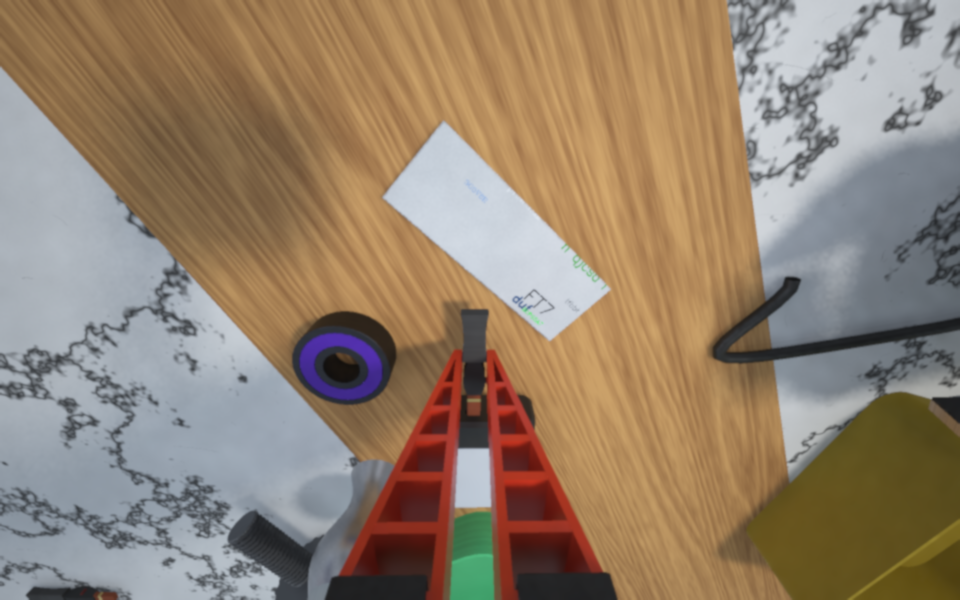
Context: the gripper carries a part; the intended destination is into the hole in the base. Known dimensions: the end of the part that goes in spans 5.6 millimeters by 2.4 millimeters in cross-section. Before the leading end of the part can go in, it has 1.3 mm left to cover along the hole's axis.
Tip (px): x=473, y=413
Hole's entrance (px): x=471, y=411
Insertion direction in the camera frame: [-0.02, 0.91, 0.42]
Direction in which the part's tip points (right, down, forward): [-0.02, 0.91, 0.42]
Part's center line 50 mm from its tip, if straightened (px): x=474, y=314
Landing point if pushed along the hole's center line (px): x=473, y=415
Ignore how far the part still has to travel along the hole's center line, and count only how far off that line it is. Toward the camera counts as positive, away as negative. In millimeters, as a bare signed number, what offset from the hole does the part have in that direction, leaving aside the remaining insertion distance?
2.6
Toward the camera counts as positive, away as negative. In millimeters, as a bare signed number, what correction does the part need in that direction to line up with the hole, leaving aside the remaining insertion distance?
-2.6
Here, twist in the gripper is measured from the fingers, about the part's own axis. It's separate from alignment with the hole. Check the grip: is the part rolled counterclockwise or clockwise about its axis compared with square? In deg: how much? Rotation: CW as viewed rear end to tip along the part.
0 deg
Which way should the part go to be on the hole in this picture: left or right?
left
